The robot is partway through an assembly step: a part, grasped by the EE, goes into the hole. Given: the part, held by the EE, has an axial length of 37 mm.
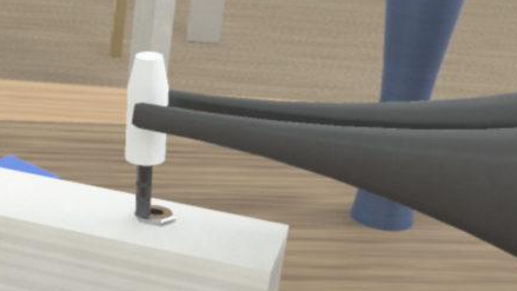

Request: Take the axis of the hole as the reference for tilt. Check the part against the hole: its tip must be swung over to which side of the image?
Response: Left
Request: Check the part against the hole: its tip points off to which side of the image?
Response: Right
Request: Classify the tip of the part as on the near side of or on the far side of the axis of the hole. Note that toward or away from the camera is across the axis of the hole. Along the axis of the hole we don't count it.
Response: Near side
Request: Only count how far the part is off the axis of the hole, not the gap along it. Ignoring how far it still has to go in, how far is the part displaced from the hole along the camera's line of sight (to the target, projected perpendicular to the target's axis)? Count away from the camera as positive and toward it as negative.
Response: -4 mm
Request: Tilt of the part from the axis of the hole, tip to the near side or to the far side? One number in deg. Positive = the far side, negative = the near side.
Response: 1
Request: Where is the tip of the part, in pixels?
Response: [142, 215]
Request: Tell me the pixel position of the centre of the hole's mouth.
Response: [155, 211]
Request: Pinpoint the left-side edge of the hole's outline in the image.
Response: [147, 210]
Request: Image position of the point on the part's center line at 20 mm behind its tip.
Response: [146, 132]
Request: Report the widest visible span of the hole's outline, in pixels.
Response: 17
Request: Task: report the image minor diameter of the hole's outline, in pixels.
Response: 7
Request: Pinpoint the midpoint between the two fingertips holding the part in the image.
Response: [136, 105]
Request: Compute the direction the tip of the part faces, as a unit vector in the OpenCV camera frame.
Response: [0.01, 0.92, 0.38]
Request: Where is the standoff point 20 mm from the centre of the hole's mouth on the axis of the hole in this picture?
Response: [165, 129]
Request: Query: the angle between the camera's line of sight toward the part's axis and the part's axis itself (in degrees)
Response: 65
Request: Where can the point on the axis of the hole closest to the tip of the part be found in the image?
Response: [155, 210]
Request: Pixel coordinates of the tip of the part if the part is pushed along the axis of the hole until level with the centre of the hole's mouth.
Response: [142, 216]
